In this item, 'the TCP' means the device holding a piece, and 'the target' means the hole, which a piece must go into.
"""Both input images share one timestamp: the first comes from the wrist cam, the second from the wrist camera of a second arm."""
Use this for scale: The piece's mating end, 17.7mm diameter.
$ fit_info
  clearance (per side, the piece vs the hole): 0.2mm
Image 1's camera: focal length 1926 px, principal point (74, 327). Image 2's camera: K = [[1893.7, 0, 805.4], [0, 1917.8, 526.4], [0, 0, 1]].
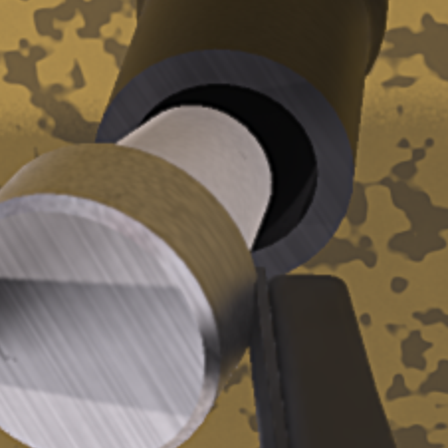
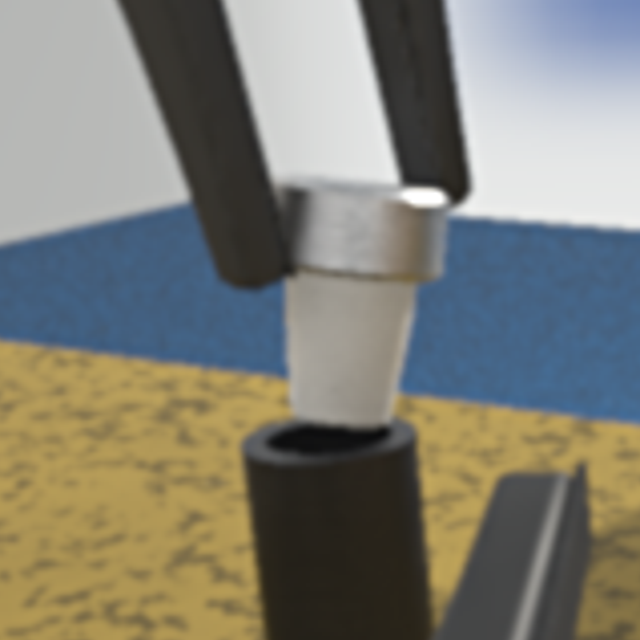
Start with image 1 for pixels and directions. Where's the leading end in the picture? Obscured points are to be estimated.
(200, 174)
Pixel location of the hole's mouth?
(221, 171)
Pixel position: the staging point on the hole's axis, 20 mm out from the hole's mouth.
(196, 276)
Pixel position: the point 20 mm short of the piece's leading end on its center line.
(125, 270)
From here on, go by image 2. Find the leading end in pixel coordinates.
(340, 416)
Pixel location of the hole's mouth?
(329, 436)
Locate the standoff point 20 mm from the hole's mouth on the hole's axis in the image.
(314, 298)
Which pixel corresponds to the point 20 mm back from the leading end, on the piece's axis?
(352, 275)
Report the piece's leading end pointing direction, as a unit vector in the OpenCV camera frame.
[-0.13, 0.97, 0.19]
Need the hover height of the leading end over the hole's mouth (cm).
0.3 cm
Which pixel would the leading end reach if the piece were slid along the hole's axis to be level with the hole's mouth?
(342, 434)
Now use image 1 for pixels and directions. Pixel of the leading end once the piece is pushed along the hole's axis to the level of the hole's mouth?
(203, 161)
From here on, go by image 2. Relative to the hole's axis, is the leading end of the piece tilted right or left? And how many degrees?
Left, 10°
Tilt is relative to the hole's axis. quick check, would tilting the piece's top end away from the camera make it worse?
yes
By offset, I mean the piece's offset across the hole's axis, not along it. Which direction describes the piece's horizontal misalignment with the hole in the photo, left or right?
Right
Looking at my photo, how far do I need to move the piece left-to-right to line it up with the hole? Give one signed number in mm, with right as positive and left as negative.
-2 mm
